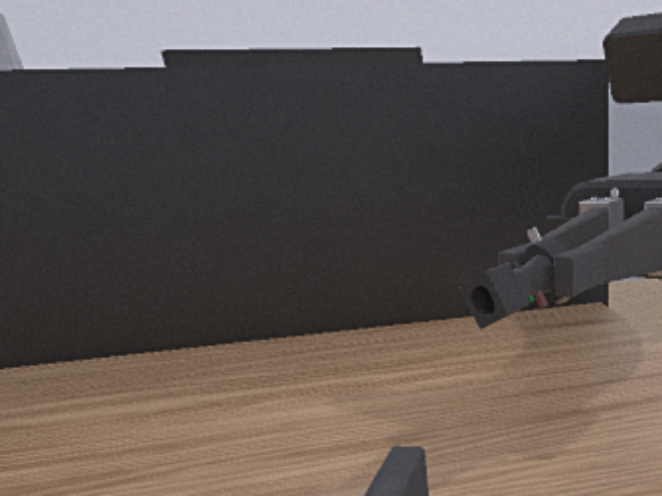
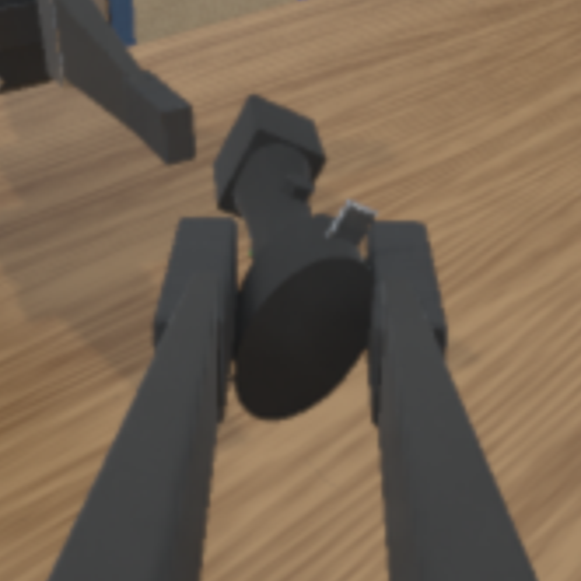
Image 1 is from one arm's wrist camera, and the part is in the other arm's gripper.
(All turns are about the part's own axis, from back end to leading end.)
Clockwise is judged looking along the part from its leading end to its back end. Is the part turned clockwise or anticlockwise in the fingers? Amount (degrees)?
anticlockwise, 26 deg
